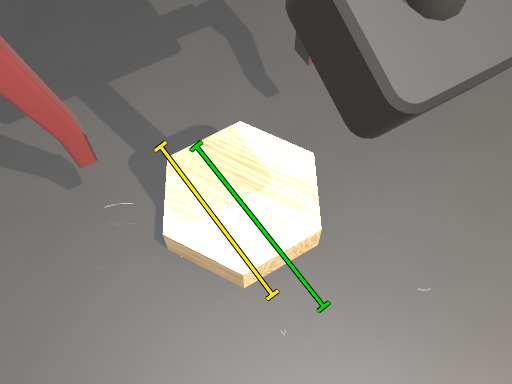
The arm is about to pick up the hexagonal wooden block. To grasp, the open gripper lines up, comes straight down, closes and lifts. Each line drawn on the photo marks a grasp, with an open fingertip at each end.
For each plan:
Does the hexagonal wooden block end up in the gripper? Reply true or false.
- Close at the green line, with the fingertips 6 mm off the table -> true
